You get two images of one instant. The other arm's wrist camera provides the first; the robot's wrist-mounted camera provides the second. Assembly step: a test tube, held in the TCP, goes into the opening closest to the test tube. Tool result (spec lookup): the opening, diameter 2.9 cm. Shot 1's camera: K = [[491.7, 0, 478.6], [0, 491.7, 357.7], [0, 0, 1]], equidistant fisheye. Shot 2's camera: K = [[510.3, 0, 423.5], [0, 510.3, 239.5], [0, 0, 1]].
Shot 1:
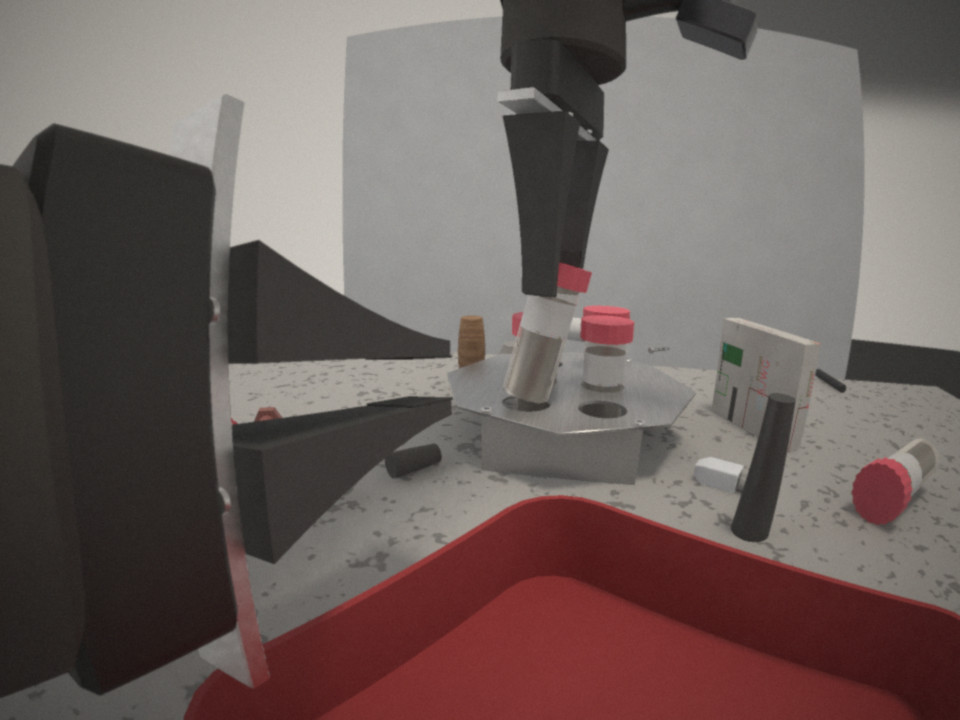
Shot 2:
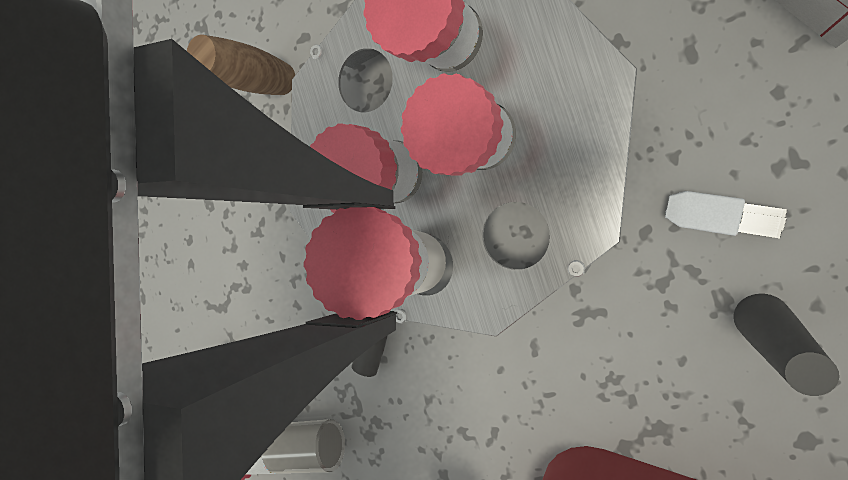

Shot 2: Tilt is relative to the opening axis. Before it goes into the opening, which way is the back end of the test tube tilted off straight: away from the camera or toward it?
The back end is tilted 13° toward the camera.
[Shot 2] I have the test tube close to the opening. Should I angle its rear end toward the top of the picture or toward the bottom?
Bottom
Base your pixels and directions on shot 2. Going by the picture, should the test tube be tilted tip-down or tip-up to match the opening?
tip-up
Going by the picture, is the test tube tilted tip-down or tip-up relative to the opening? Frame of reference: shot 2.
tip-down
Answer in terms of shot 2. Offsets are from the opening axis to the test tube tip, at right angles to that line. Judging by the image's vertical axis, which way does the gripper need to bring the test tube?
Down
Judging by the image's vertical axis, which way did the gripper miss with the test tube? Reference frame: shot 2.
Up
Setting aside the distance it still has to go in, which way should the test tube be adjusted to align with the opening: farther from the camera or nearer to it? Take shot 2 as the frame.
Nearer
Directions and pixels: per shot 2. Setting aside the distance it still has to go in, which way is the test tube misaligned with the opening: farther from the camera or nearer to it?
Farther
